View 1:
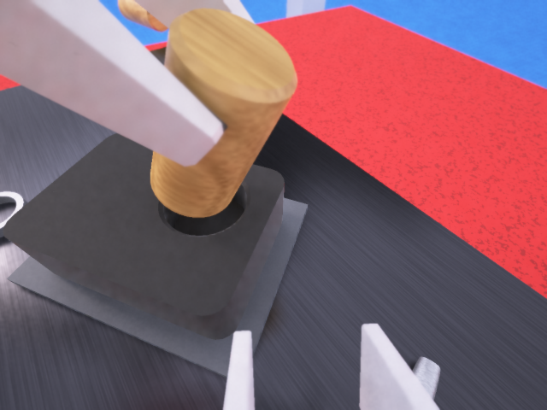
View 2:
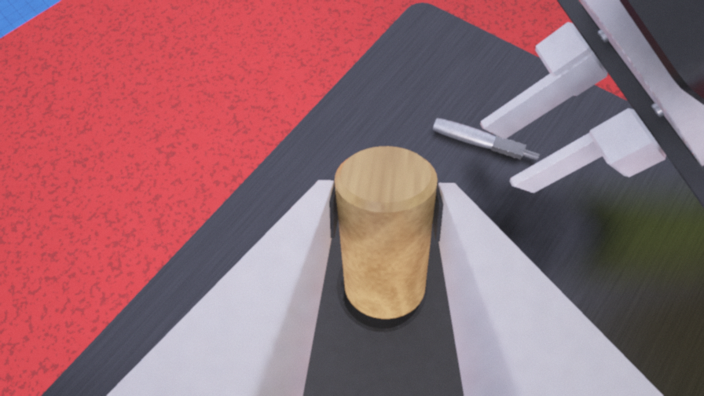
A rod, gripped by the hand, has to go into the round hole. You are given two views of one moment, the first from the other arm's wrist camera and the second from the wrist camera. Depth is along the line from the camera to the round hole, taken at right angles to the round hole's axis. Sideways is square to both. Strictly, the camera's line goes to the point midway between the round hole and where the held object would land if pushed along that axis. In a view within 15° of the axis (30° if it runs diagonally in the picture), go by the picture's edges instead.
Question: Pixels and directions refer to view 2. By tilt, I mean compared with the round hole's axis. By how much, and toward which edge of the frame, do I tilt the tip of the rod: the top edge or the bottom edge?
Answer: 25° toward the top edge

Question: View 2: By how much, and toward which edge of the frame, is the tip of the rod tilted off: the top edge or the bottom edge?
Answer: 25° toward the bottom edge

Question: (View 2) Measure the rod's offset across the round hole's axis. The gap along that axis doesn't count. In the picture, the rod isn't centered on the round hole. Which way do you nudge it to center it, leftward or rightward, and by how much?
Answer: Leftward, 1 mm

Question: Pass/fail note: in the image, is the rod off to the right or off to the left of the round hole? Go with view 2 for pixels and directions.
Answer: Off to the right

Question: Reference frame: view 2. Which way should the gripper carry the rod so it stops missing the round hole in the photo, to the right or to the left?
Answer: It should carry it to the left.

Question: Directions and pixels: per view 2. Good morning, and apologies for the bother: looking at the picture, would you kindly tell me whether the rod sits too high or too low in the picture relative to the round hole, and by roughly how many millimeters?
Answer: Too low, by 3 mm

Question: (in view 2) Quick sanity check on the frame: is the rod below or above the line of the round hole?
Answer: Below
